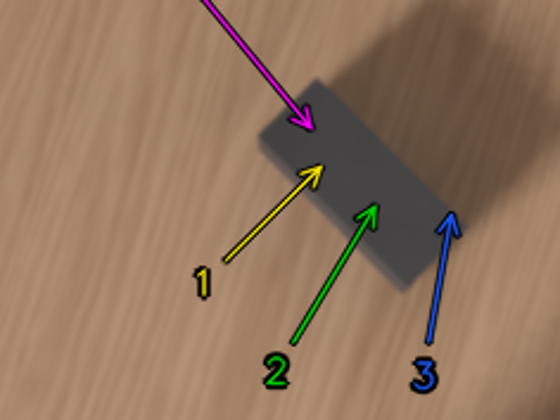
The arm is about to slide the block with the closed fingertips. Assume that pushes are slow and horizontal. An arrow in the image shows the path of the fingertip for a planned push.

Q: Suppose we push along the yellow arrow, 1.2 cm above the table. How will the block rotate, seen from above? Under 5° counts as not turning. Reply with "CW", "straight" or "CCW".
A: CW
